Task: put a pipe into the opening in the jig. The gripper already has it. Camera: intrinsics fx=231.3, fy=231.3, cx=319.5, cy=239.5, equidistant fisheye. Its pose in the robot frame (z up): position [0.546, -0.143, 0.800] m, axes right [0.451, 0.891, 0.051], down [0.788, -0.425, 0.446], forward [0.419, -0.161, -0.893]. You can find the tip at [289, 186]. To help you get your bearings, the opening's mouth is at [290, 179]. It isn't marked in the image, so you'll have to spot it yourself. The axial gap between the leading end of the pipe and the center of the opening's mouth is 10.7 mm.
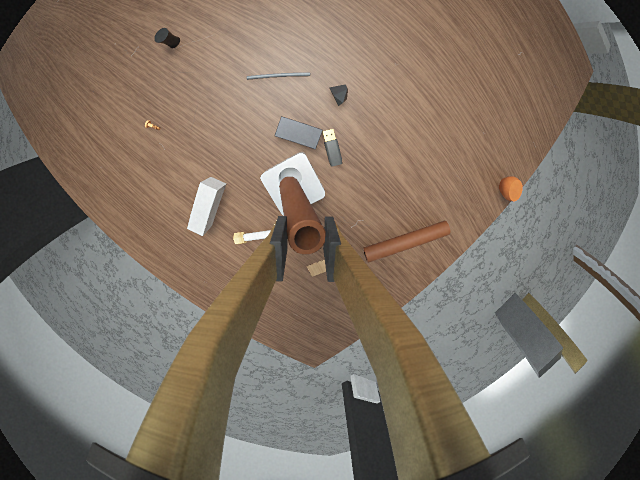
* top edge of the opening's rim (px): [289, 167]
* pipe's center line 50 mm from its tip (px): [294, 200]
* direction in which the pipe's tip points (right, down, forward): [-0.20, -0.44, 0.87]
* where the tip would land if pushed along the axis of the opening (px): [290, 183]
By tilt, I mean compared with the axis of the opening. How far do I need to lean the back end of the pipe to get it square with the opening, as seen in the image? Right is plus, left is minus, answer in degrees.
-8.7°
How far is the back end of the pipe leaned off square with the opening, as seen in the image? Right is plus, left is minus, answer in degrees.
8.7°
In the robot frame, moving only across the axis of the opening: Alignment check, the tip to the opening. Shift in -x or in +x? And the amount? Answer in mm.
-x, 4.6 mm
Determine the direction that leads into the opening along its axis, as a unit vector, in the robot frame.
[0.00, 0.00, -1.00]
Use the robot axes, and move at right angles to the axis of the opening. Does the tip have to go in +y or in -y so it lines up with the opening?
+y
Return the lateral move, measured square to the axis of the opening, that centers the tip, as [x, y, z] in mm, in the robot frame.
[-4.6, 2.7, 0.0]
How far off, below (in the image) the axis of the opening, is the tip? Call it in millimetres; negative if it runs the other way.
5.3
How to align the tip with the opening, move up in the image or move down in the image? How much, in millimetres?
up, 5.3 mm
